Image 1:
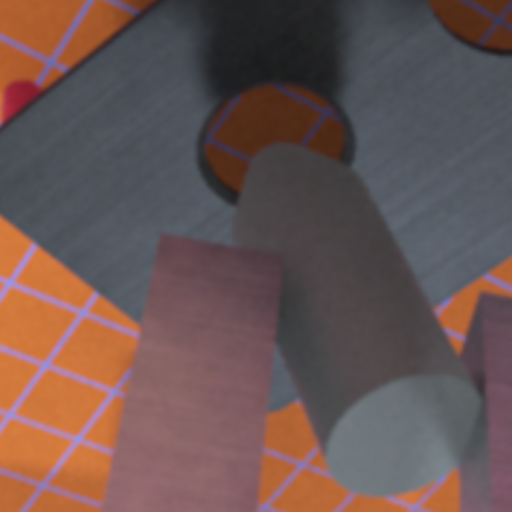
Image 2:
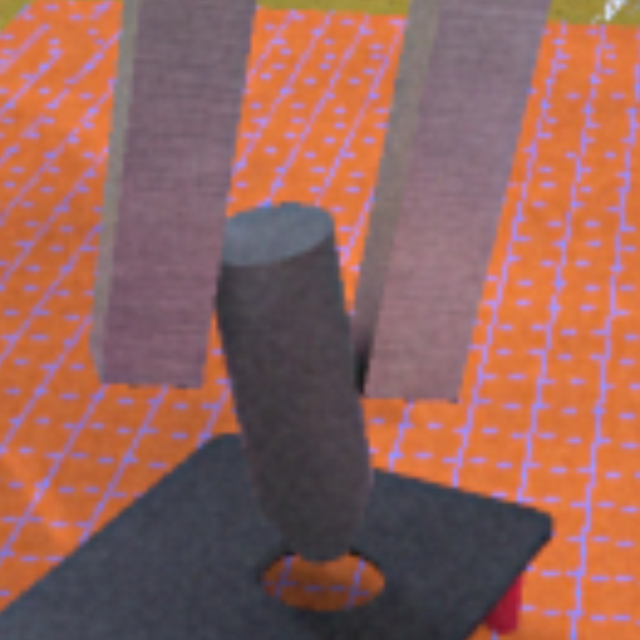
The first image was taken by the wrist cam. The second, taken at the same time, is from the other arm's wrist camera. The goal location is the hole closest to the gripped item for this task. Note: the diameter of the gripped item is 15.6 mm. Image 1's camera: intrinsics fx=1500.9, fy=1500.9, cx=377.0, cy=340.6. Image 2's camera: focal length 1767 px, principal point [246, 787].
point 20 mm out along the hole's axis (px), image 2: [326, 434]

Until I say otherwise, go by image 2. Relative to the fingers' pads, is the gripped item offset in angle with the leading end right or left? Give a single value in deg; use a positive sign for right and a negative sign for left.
20
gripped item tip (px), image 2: [324, 547]
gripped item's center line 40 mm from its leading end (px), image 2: [271, 261]
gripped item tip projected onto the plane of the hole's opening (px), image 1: [275, 150]
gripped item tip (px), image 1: [278, 168]

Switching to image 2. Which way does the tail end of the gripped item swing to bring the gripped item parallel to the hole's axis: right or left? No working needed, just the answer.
right
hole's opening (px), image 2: [323, 572]

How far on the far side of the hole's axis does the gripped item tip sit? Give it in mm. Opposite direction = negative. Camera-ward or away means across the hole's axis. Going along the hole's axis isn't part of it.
0.1
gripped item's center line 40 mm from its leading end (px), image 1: [394, 412]
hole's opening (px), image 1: [276, 150]
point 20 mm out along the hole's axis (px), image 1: [294, 258]
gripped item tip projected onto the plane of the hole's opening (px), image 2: [324, 571]

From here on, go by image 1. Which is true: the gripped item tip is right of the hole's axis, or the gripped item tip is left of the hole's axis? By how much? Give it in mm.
left, 0.1 mm
